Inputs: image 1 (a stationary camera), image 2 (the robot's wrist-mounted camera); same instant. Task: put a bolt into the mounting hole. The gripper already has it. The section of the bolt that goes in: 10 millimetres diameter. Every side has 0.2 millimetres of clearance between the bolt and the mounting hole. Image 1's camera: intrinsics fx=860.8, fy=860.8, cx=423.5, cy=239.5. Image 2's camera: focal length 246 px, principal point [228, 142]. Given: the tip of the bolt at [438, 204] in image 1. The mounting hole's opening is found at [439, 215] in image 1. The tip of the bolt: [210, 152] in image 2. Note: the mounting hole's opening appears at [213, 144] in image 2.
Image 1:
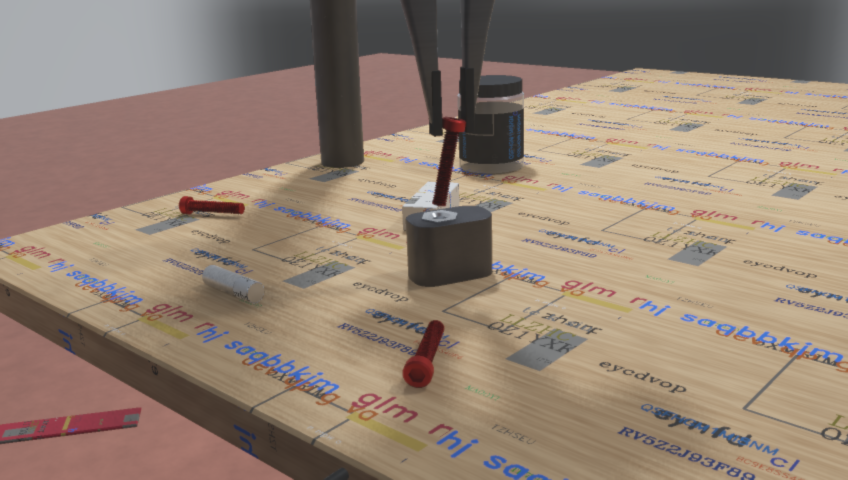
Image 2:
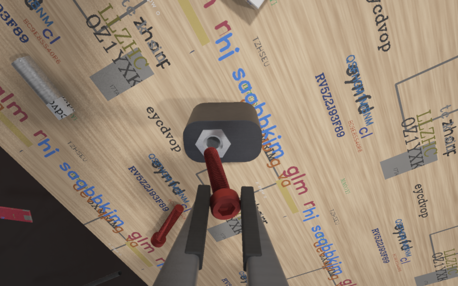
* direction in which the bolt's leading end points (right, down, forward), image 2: [-0.20, -0.45, 0.87]
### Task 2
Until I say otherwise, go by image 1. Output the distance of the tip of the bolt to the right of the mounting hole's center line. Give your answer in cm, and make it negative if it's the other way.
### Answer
0.0
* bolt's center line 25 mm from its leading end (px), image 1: [445, 167]
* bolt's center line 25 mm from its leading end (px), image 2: [216, 173]
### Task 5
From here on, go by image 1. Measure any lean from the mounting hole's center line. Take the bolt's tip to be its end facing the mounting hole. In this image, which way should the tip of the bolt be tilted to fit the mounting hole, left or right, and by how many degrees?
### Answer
Right, 12 degrees
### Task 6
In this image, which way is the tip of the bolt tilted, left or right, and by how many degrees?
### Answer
Left, 12 degrees
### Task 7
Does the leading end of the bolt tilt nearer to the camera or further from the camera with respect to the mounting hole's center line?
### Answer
nearer
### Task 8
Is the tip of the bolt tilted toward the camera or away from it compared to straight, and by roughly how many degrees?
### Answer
Toward the camera, 4°
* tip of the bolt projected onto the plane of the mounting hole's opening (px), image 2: [211, 147]
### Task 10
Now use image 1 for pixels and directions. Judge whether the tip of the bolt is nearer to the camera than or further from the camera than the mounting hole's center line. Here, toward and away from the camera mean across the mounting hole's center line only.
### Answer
nearer
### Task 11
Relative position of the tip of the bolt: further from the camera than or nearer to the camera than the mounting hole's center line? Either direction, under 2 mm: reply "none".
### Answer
nearer
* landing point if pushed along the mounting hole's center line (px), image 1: [439, 217]
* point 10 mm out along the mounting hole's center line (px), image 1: [439, 201]
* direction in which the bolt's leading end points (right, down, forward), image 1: [-0.17, 0.95, 0.26]
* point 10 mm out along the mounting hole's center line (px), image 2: [211, 150]
